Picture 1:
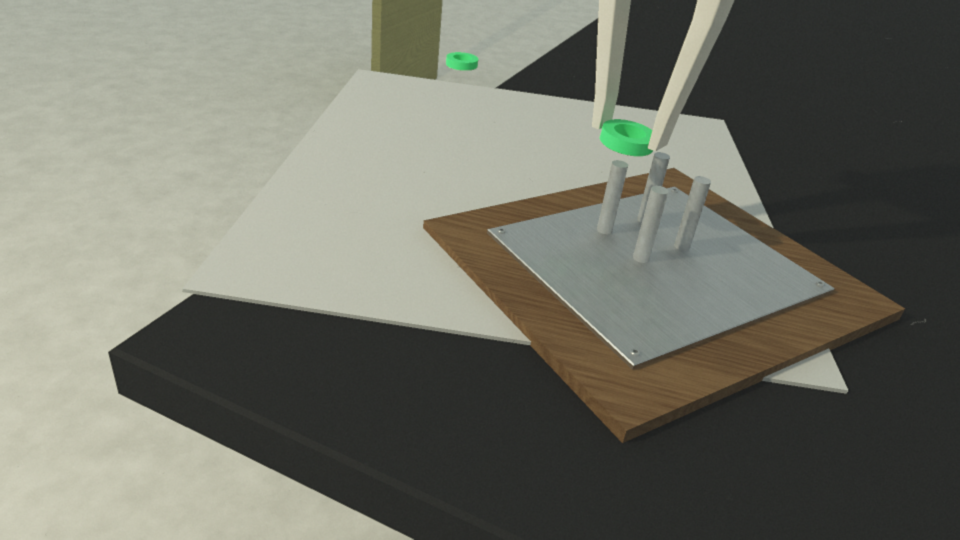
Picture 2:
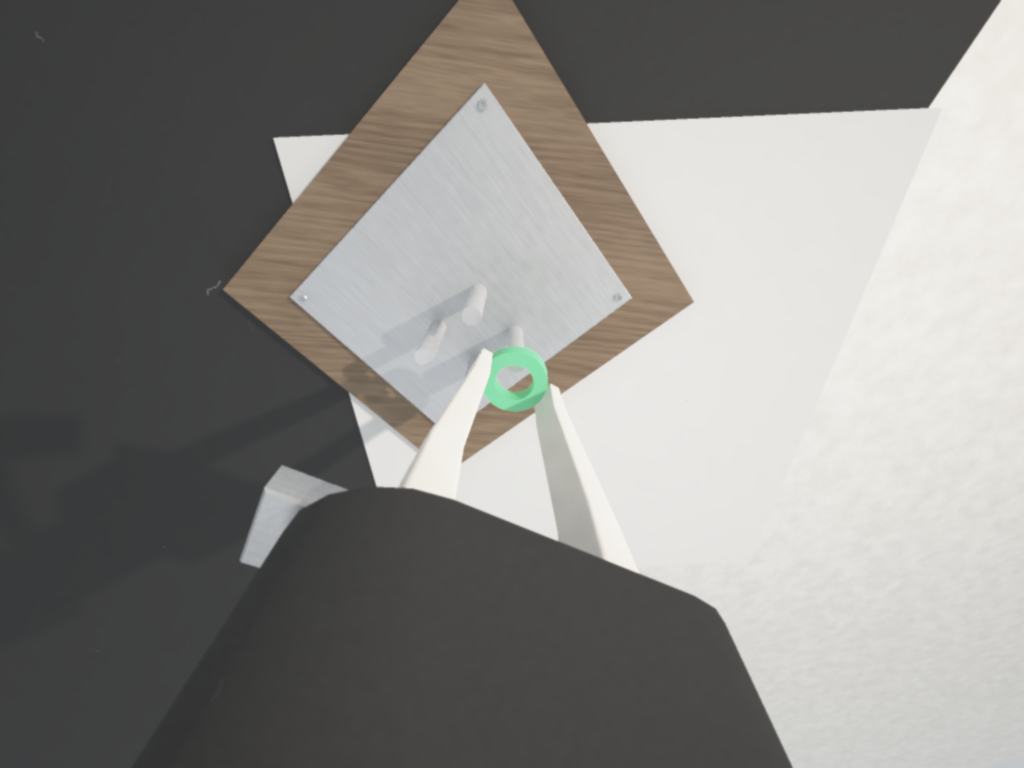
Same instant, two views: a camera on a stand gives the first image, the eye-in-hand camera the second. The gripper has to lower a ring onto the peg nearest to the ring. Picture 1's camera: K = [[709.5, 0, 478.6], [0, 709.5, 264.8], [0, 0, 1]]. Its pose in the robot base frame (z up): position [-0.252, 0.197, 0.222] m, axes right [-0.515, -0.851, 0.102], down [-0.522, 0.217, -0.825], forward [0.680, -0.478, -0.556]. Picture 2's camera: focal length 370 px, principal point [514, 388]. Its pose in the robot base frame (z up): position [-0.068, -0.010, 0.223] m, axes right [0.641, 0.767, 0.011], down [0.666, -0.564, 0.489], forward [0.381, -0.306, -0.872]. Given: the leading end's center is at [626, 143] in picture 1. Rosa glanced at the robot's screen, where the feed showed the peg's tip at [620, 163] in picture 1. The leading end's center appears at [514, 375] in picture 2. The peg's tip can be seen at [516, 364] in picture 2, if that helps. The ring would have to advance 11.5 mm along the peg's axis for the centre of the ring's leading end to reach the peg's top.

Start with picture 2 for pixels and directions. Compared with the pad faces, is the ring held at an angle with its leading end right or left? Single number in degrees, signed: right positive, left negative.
3.3
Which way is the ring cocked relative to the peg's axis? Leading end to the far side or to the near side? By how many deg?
1.0 deg to the far side
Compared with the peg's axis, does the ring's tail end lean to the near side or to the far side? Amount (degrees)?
1.0 deg to the near side
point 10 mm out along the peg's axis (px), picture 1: [624, 146]
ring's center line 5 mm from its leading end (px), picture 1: [628, 134]
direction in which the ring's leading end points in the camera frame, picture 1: [-0.16, 0.81, 0.57]
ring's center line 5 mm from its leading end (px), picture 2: [514, 380]
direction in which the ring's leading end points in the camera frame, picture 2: [0.05, -0.47, 0.88]
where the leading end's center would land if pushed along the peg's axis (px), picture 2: [514, 364]
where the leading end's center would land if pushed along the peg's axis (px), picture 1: [621, 163]
